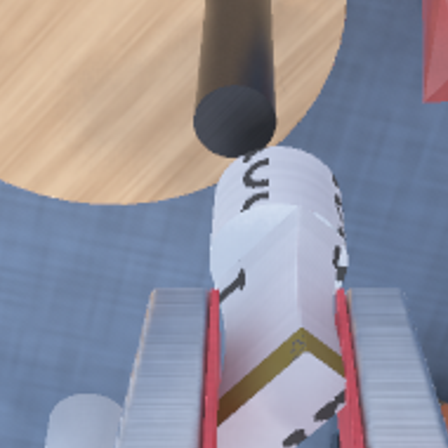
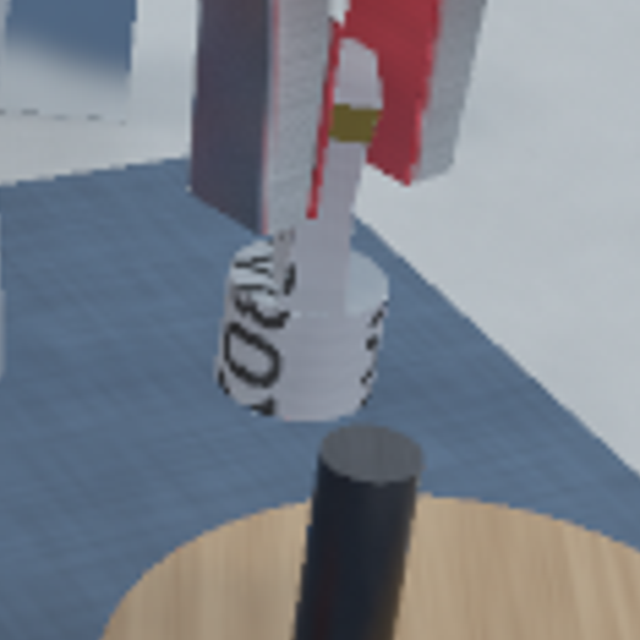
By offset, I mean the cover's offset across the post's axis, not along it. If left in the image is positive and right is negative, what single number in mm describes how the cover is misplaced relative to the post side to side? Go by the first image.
-7 mm

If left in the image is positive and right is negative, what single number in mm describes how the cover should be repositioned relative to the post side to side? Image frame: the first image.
+7 mm

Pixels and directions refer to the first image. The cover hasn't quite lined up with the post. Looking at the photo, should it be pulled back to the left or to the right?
It should be pulled back to the left.

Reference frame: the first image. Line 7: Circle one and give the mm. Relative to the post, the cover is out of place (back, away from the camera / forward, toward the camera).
Back, away from the camera, 10 mm

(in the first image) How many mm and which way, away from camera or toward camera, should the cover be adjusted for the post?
10 mm toward the camera.

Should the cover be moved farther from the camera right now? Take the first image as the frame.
No
